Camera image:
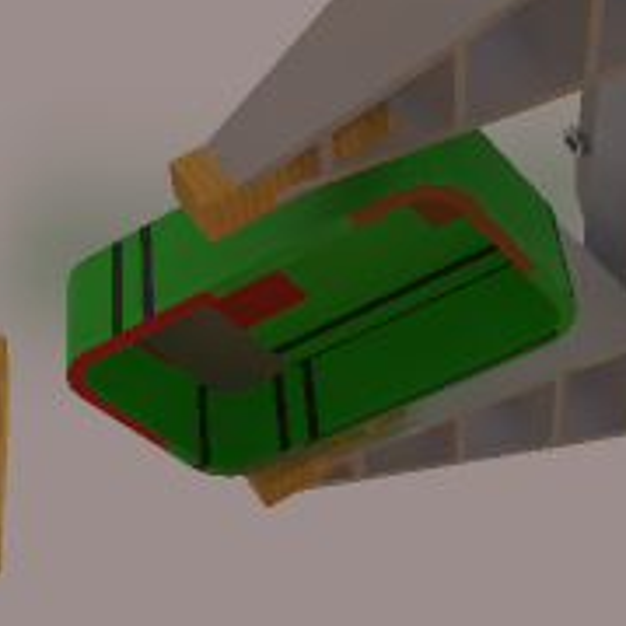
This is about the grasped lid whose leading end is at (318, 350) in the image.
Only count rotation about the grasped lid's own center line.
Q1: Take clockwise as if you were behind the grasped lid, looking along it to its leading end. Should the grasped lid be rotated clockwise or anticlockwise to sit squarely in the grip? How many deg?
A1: 29.9° anticlockwise
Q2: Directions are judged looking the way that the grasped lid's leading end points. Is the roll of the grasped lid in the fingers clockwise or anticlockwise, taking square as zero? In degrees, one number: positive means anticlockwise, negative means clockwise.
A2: -29.9
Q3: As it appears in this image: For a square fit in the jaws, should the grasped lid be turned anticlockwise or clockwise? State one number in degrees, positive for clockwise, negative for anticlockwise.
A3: 29.9
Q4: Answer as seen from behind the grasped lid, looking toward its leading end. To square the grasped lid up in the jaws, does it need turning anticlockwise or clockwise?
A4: anticlockwise
